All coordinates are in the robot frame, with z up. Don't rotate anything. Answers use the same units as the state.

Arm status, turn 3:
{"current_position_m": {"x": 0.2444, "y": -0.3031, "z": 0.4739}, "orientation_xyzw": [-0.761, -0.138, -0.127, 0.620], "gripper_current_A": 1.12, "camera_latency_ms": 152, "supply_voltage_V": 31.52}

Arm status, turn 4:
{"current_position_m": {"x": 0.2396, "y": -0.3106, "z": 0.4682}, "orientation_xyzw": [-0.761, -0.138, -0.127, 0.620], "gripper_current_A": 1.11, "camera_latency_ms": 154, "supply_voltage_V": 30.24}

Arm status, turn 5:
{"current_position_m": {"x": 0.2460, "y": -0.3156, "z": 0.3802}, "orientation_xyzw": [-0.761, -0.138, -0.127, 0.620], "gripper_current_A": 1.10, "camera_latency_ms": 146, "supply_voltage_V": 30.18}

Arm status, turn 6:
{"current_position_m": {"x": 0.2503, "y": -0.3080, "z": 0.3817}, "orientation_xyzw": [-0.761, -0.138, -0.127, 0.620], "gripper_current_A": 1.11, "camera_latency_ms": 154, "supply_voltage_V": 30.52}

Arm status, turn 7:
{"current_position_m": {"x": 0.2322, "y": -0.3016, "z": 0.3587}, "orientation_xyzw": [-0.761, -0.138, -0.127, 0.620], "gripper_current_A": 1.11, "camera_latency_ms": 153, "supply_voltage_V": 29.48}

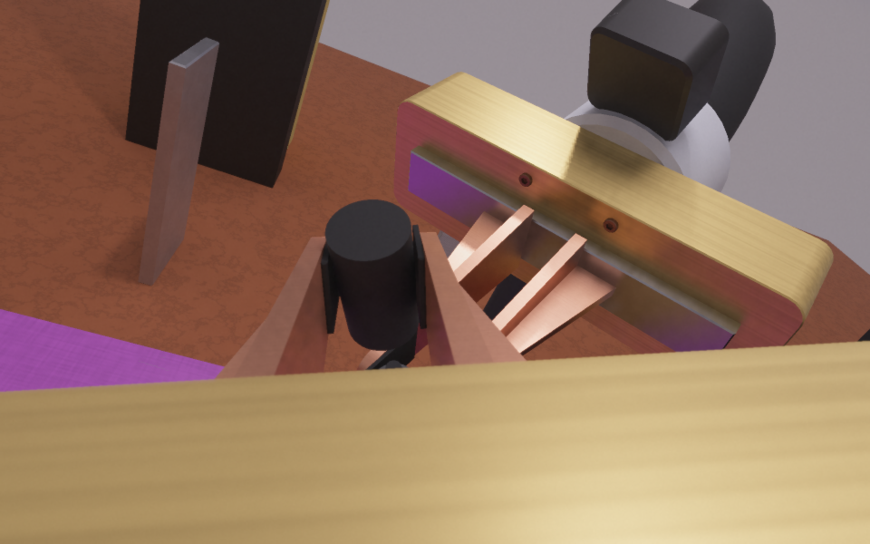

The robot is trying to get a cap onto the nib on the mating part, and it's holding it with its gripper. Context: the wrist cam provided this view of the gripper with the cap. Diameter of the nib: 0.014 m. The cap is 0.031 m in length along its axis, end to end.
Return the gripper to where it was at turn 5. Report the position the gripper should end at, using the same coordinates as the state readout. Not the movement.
{"x": 0.2460, "y": -0.3156, "z": 0.3802}
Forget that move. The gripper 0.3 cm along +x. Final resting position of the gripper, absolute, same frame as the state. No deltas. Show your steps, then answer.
Now at {"x": 0.2322, "y": -0.3016, "z": 0.3587}
Move by {"x": 0.0030, "y": 0.0000, "z": 0.0000}
x: 0.2322 + 0.0030 = 0.2352
y: -0.3016 + 0.0000 = -0.3016
z: 0.3587 + 0.0000 = 0.3587
Answer: {"x": 0.2352, "y": -0.3016, "z": 0.3587}
